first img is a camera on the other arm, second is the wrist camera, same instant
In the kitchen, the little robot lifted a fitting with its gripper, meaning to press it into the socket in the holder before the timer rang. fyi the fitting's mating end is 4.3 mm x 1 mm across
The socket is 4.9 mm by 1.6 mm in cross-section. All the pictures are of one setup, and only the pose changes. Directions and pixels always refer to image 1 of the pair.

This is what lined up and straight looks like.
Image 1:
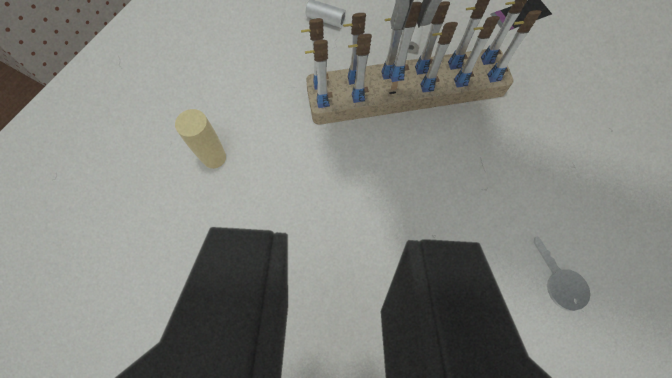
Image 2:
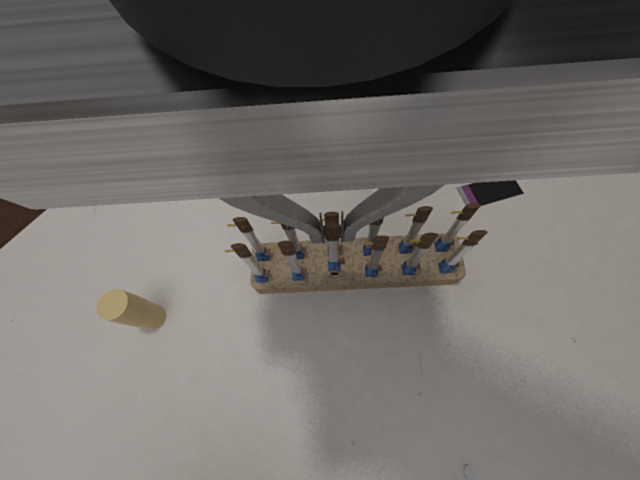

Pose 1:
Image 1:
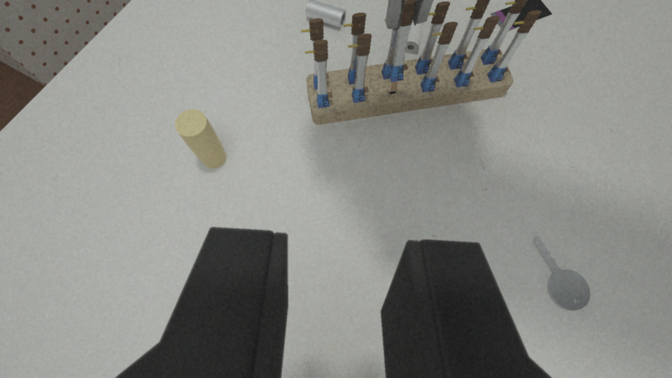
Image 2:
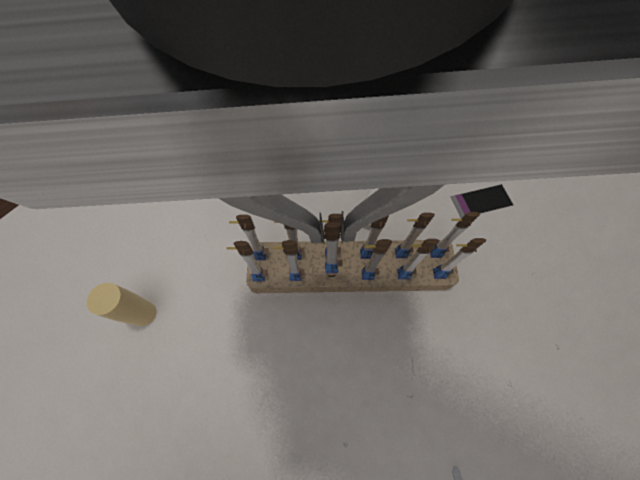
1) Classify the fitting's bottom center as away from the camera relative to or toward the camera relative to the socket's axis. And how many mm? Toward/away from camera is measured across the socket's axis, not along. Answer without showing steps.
Toward, 1.4 mm
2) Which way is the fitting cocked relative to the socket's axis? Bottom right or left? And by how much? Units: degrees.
Right, 3°

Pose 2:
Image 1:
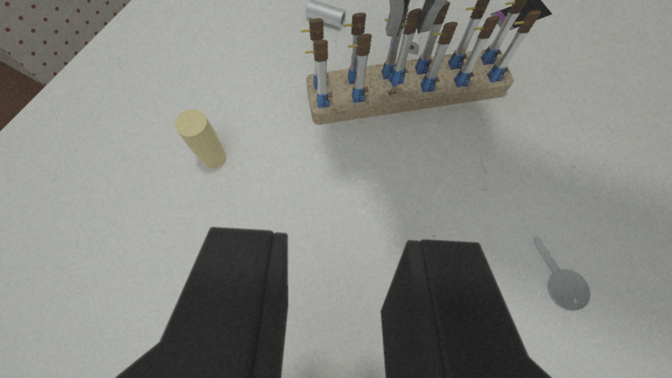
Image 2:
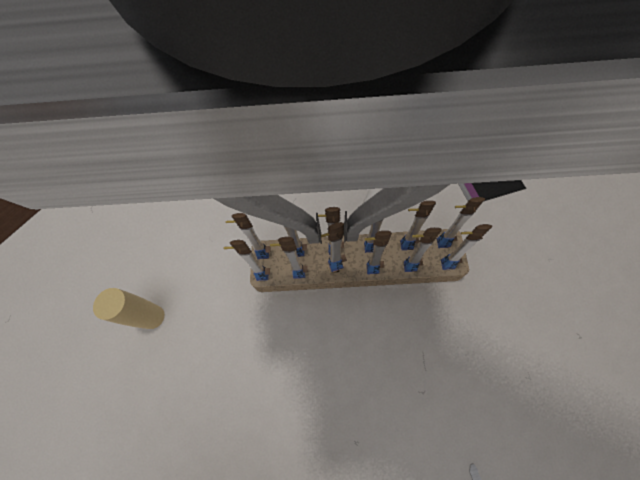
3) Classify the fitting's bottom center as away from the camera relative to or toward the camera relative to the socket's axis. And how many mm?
0.0 mm
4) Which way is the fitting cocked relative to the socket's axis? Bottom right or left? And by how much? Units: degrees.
Left, 1°
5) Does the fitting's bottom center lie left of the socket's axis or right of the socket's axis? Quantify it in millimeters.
0.0 mm

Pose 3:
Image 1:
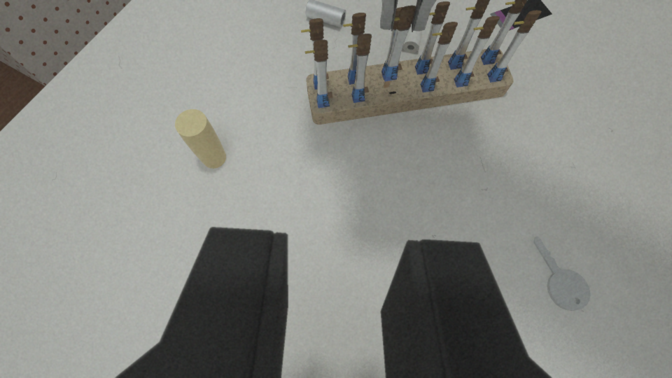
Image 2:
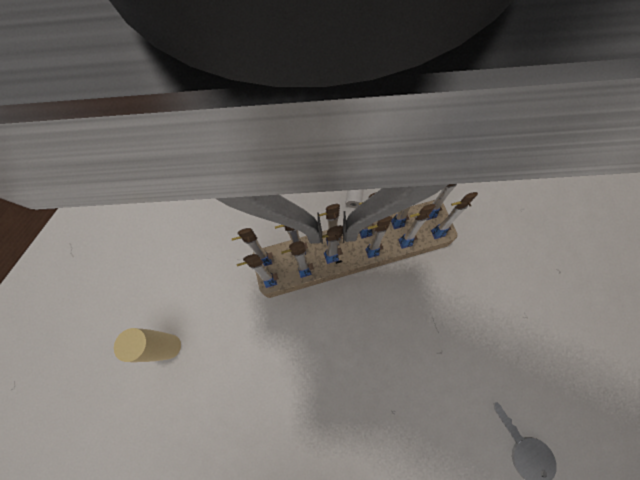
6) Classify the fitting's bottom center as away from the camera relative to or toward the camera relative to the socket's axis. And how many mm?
Toward, 2.7 mm
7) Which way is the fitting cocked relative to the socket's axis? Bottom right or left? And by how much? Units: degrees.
Left, 2°
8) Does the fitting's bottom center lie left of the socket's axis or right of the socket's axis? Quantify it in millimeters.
Left, 5.6 mm
